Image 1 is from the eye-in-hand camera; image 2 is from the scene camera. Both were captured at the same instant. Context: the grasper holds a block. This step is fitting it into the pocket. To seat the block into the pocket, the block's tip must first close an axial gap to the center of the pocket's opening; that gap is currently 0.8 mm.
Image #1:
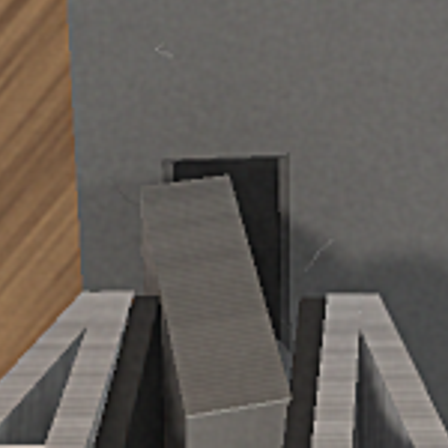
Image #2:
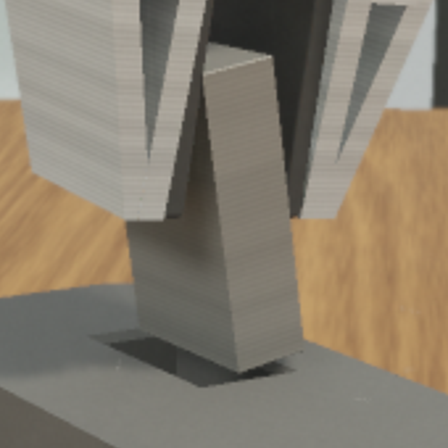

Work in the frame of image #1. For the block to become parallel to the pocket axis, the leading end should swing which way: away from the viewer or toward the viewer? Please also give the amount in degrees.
toward, 1 deg
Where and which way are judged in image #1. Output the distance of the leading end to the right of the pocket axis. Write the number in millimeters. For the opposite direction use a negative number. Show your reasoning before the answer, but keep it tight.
Leading end at [186, 266], pocket at [227, 259]
Gap along the axis ≈ 0.8 mm
Pushed straight in, it lands at [187, 261]
Its miss has a component of 40.8 px to the left
Scale that way ≈ 11.54 px/mm
Offset = 40.8 / 11.54 = 3.5 mm
=> -3.5
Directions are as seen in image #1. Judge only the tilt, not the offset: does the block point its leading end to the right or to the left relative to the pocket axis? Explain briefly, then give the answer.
Leading end at [186, 266]
20 mm back along its center line: [222, 425]
If it were straight, that would be at [181, 431]
The difference has a component of 41.7 px to the right
At about 13.16 px/mm, that's 41.7 / 13.16 = 3.2 mm
Its back end leans asin(3.2 / 20) = 9° that way, so its leading end points to the left
=> left
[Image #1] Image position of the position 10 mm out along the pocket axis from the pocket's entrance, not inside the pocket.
[227, 335]
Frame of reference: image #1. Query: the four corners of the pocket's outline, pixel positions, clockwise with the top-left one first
[172, 167], [279, 163], [281, 346], [177, 352]
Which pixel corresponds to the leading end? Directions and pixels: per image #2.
[220, 340]
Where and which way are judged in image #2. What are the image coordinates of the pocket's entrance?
[189, 353]
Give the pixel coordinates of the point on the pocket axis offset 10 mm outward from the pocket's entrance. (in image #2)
[190, 251]
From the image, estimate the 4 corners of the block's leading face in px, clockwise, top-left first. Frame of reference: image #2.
[139, 330], [203, 309], [305, 350], [239, 374]
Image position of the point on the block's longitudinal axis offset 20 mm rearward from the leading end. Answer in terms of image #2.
[195, 142]
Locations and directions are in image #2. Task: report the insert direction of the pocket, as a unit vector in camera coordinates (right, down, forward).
[-0.01, 0.97, 0.25]
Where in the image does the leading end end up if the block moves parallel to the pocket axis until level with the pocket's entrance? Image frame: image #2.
[220, 348]
